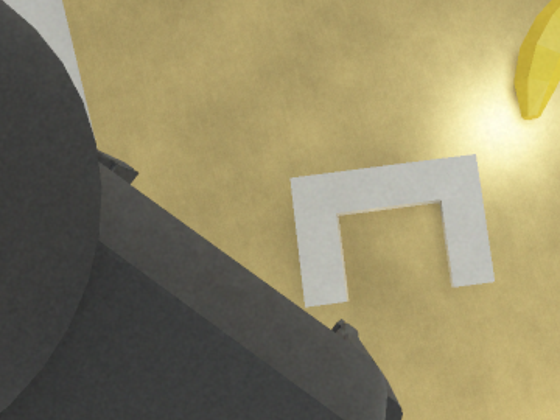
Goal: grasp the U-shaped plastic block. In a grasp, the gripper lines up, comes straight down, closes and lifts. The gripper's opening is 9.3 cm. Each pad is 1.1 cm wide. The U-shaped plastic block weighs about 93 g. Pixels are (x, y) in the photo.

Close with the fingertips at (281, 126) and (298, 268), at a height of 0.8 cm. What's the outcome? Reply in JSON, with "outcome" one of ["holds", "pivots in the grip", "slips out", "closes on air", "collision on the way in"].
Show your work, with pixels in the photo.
Way in: a finger hits the U-shaped plastic block at (304, 269).
Answer: {"outcome": "collision on the way in"}
